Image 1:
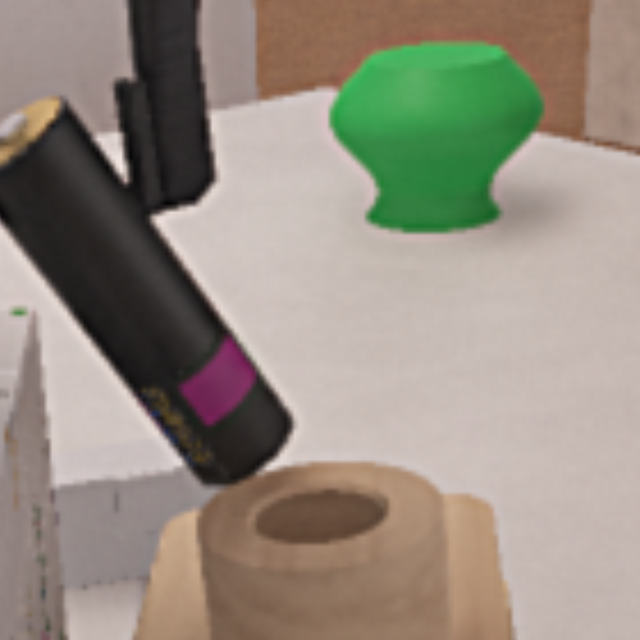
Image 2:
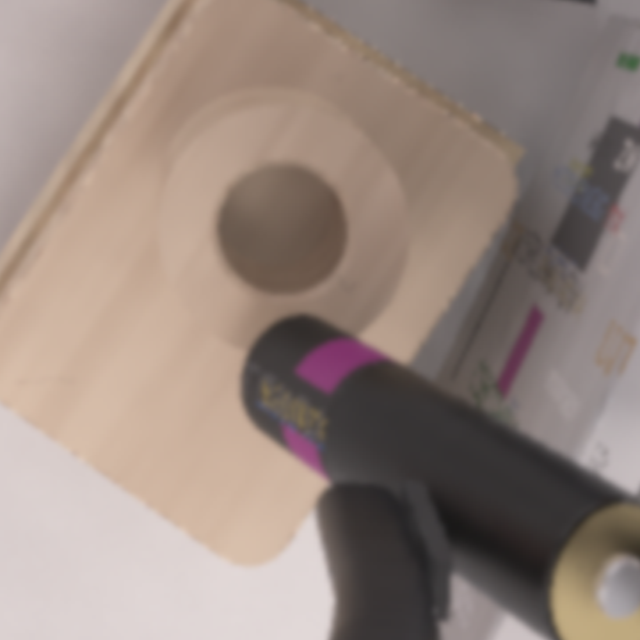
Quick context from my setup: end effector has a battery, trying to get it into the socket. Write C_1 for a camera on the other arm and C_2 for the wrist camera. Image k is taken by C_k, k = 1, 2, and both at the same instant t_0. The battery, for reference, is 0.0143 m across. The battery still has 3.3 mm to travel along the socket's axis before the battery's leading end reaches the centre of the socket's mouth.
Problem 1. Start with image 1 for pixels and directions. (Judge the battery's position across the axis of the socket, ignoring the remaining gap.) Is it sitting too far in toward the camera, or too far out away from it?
Too far out away from it

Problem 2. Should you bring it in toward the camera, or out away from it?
In toward the camera

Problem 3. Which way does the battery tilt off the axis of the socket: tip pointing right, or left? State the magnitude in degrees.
25 deg right

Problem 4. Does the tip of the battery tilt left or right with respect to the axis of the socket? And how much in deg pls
25 deg right

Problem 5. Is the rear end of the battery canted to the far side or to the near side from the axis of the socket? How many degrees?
10 deg to the near side
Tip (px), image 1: [245, 449]
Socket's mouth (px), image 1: [317, 511]
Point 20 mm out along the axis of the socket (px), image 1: [301, 352]
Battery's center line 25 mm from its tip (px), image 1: [135, 300]
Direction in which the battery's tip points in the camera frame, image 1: [0.59, 0.69, 0.43]
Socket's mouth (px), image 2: [283, 231]
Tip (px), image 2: [293, 375]
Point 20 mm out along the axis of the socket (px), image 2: [299, 274]
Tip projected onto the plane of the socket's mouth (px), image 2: [290, 366]
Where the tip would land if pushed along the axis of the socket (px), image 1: [248, 473]

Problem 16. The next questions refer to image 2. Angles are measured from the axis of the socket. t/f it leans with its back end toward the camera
false

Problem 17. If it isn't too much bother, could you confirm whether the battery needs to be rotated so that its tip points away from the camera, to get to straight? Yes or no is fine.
Yes
